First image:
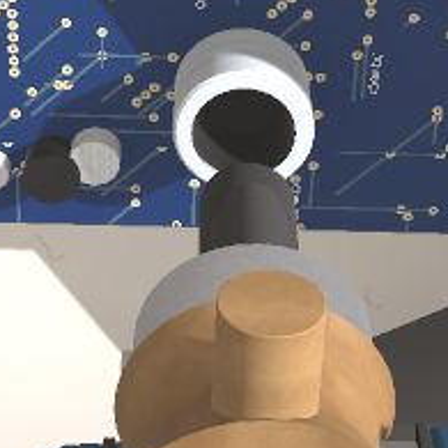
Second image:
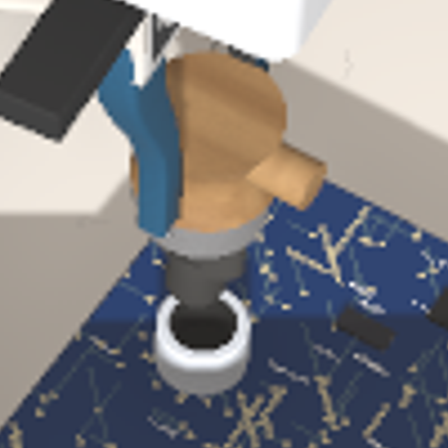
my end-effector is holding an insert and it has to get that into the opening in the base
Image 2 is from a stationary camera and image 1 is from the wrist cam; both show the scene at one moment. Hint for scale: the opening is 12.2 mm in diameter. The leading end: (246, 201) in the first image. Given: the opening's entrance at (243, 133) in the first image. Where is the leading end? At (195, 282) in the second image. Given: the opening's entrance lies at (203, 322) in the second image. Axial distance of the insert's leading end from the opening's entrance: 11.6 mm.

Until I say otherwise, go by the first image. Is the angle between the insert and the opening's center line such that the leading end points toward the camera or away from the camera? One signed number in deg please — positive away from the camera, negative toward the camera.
1.4

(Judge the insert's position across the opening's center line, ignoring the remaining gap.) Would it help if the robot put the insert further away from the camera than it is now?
No
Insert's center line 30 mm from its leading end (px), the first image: (253, 379)
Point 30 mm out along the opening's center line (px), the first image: (249, 292)
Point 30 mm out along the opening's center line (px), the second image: (207, 225)
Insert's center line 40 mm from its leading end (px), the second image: (206, 149)
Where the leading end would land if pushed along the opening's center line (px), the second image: (194, 319)
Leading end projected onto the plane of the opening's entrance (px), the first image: (244, 145)
